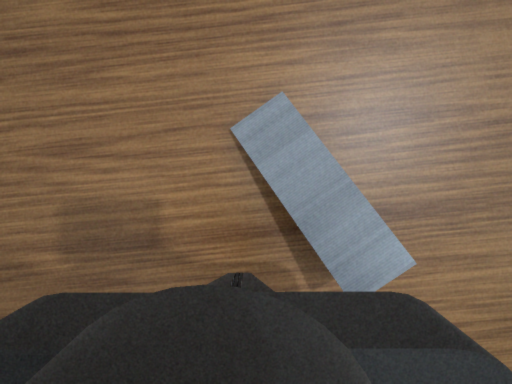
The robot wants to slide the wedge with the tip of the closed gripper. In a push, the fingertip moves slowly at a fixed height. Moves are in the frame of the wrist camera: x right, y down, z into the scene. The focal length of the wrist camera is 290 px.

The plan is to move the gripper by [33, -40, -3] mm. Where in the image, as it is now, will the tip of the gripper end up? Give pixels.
[303, 200]

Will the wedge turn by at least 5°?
Yes
